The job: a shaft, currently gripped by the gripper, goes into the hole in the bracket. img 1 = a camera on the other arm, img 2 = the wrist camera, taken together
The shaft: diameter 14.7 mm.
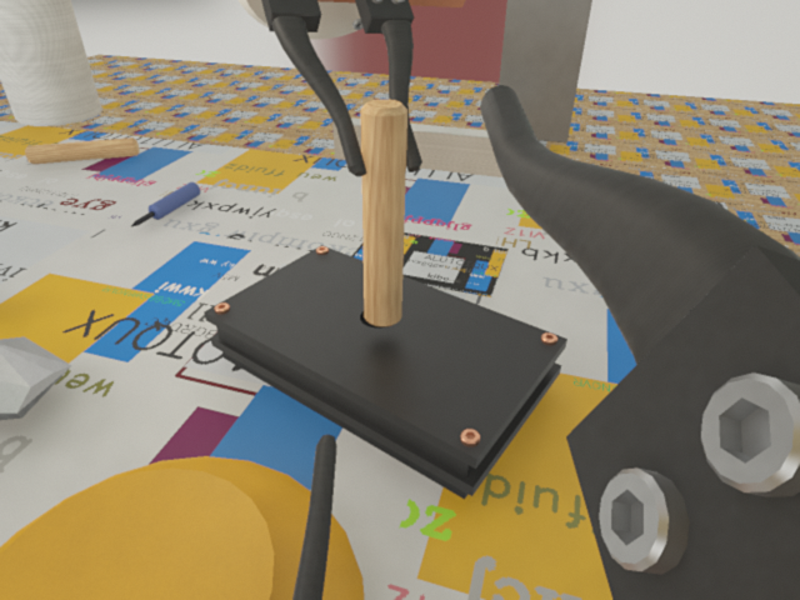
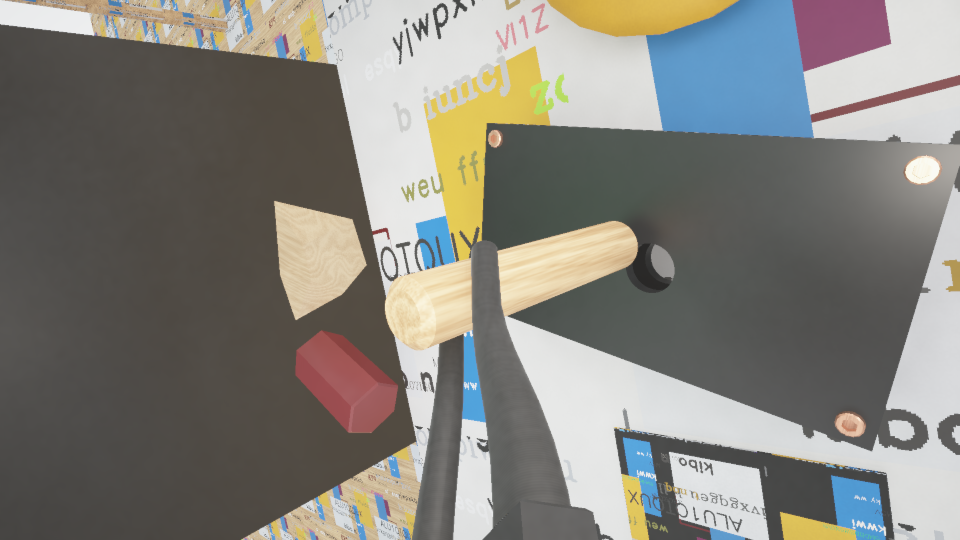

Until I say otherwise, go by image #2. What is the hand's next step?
Shift the shaft 10.2 mm down in the image and 3.3 mm closer to the camera. Then slide it straight in.

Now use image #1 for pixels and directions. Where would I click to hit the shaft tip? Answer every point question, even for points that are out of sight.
(383, 319)

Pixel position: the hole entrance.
(378, 316)

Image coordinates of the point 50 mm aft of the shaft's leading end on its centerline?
(383, 201)

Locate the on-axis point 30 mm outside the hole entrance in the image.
(376, 254)

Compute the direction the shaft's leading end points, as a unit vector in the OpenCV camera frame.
[-0.02, 0.83, 0.56]

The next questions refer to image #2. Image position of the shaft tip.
(618, 244)

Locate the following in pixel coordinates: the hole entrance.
(649, 268)

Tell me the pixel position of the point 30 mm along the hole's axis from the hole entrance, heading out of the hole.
(599, 289)

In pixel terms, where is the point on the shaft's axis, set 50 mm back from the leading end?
(512, 279)

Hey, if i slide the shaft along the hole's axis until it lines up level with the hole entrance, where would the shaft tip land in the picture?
(627, 241)

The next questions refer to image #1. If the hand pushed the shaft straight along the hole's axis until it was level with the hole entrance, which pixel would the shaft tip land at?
(383, 332)

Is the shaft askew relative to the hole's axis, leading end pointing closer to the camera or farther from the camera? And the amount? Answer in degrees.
Closer, 0.4°
